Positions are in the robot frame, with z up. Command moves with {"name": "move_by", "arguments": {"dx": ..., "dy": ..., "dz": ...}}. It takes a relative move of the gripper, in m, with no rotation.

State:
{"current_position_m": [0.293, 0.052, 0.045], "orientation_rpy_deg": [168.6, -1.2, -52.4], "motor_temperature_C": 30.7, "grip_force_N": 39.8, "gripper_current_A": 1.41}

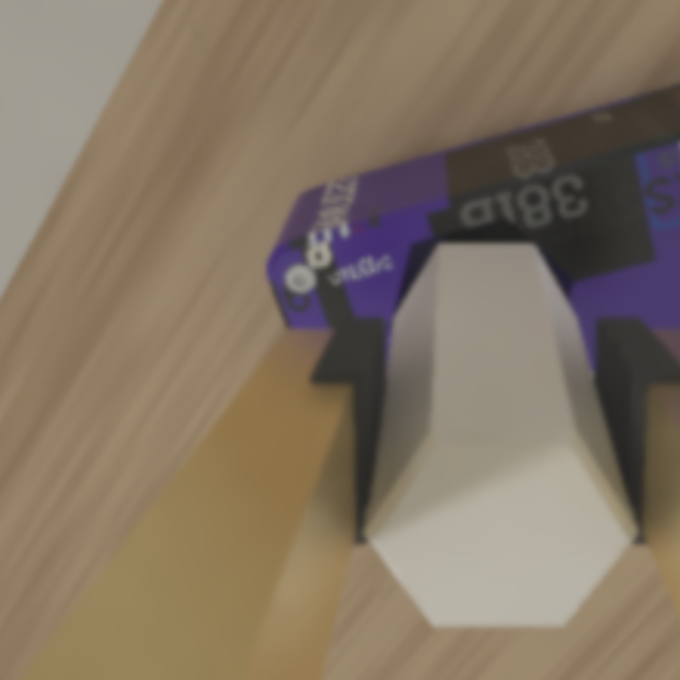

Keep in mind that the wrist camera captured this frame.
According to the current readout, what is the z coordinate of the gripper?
0.045
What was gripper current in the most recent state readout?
1.41 A
